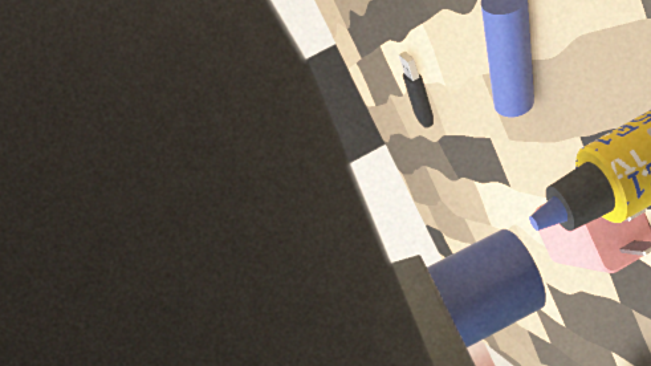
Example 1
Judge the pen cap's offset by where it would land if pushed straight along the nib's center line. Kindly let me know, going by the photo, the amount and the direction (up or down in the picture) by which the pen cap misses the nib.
Down, 6.3 mm
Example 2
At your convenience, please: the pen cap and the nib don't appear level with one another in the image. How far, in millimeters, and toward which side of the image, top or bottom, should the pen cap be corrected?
Toward the top, 6.3 mm
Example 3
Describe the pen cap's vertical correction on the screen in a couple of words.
Move it up
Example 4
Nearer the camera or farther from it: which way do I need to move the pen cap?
Farther from it.
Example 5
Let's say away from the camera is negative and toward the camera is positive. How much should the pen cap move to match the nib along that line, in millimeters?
-11.3 mm
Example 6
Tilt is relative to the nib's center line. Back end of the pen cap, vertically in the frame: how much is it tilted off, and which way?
2°, up
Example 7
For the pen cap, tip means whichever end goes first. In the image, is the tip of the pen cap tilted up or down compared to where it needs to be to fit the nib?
down
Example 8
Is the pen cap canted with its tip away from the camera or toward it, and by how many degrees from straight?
Tip away from the camera, 2°
